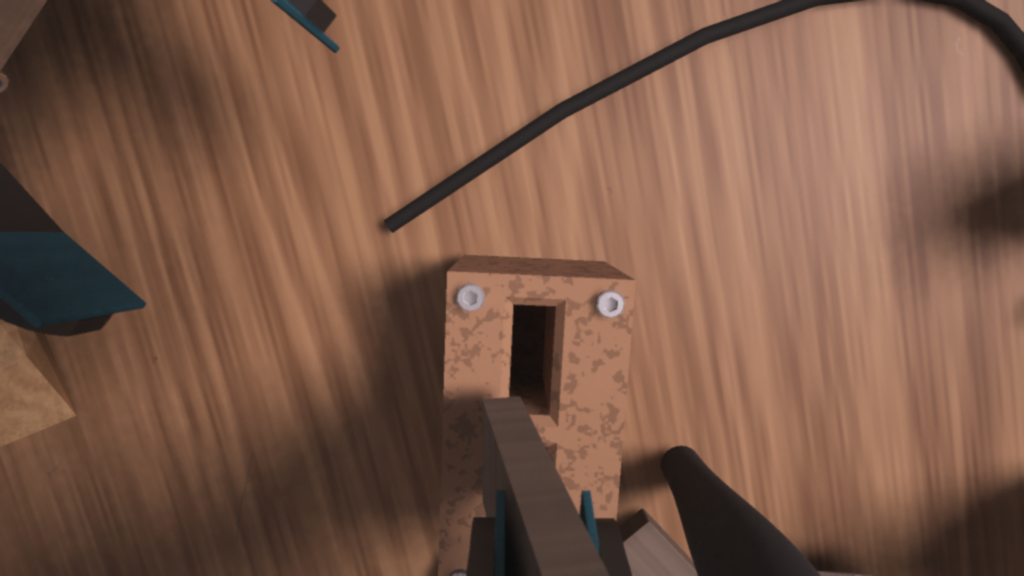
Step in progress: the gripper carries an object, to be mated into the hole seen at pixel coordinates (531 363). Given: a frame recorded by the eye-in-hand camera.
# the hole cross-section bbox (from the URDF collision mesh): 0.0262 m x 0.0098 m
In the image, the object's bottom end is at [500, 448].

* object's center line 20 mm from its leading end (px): [519, 503]
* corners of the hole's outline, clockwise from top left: [513, 305], [556, 307], [550, 418], [507, 416]
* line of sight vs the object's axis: 31°
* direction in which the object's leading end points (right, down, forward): [-0.19, -0.23, 0.95]
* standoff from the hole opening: 8.1 mm
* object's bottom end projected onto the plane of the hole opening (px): [501, 433]
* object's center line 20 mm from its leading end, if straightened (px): [498, 496]

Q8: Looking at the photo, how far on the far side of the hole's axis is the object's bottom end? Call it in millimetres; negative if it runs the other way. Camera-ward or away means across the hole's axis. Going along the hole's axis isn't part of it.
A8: 16.9

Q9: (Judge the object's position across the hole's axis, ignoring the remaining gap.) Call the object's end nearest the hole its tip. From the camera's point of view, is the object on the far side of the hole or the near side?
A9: The far side

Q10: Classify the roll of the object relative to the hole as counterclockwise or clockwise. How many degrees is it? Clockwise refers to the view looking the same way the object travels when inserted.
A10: 3° counterclockwise

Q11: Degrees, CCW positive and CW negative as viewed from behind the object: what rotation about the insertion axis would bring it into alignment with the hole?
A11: -3°

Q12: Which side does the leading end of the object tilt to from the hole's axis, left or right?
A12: left

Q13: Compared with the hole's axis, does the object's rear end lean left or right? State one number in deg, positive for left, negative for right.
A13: -11

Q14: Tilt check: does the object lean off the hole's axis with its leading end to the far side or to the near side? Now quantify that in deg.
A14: 5° to the near side
